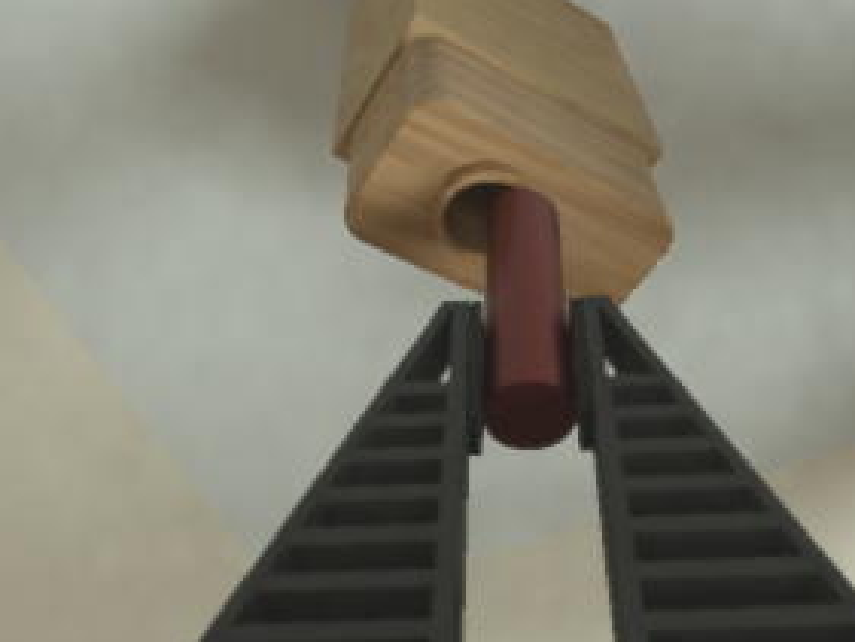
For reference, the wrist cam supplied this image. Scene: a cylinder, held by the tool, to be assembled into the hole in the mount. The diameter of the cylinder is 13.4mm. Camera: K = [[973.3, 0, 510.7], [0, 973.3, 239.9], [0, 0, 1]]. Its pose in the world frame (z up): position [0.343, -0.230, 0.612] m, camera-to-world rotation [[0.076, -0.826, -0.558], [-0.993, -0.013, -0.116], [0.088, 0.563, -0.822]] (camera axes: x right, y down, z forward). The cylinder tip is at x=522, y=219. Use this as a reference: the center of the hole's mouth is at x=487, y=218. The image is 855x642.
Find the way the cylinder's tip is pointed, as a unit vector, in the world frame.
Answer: [0.00, -0.08, -1.00]

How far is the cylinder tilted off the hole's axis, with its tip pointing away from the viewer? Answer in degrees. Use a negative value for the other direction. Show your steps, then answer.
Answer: Tip at x=522, y=219
50 mm back along its center line: x=529, y=410
If it were straight, that would be at x=556, y=411
The difference has a component of 4.6 px toward the viewer
At about 5.08 px/mm, that's 4.6 / 5.08 = 0.9 mm
Its back end leans asin(0.9 / 50) = 1° that way, so its tip points away from the viewer
Final answer: 1

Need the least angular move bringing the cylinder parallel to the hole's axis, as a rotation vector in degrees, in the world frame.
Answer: [4, 0, 0]

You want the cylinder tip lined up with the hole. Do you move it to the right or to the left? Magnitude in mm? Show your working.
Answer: Tip at x=522, y=219, hole at x=487, y=218
Gap along the axis ≈ 3.5 mm
Pushed straight in, it lands at x=520, y=209
Its miss has a component of 34.0 px to the right
Scale that way ≈ 5.34 px/mm
Offset = 34.0 / 5.34 = 6.4 mm
Final answer: Left, 6.4 mm

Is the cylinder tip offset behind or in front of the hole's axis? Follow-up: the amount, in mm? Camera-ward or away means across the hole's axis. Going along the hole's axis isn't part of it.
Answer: In front, 0.8 mm

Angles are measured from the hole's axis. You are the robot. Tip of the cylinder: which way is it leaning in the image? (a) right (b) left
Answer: a

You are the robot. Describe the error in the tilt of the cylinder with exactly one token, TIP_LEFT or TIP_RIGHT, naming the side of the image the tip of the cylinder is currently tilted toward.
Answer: TIP_RIGHT
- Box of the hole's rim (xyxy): [443, 180, 530, 253]
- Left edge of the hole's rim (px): x=443, y=224
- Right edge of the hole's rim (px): x=530, y=211
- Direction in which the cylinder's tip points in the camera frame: [-0.01, -0.56, 0.83]
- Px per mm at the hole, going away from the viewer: 4.5
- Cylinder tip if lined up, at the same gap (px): x=488, y=228
